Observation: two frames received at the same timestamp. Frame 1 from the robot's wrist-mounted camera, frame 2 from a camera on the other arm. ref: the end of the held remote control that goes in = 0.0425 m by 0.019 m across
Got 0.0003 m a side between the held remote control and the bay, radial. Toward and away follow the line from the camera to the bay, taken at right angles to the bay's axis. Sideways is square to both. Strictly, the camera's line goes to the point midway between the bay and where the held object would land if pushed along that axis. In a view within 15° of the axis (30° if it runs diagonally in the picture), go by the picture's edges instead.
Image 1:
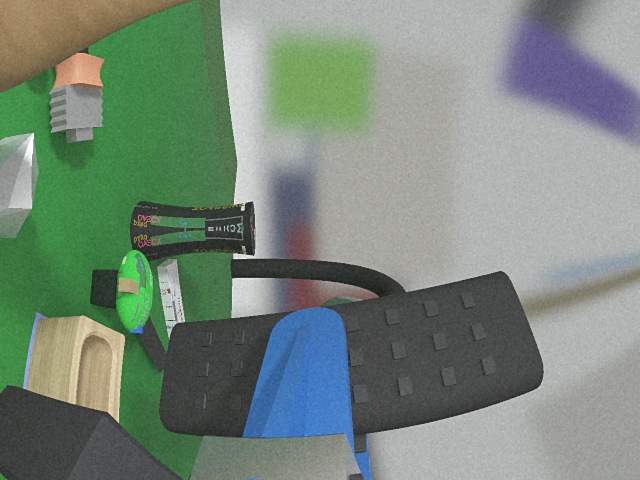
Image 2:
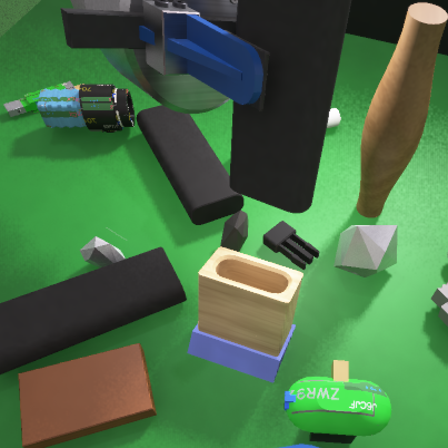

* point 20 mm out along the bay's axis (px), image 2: (255,244)
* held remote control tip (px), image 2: (270,195)
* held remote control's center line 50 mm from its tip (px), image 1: (311,372)
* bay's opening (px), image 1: (97,381)

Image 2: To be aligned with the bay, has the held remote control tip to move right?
no
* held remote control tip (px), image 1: (178,377)

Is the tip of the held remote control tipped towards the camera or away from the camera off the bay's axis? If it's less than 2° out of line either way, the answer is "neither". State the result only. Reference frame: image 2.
neither

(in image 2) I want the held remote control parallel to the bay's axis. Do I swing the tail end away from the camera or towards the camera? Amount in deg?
away, 1°
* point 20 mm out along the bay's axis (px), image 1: (124,384)

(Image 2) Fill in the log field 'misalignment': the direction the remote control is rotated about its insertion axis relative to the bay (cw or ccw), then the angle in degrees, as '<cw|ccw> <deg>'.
cw 8
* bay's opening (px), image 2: (252,273)
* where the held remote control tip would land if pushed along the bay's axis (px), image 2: (259,274)

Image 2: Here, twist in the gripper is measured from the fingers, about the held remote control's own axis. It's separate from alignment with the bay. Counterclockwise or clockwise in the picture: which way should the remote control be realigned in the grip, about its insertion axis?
clockwise
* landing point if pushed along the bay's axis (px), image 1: (96,372)
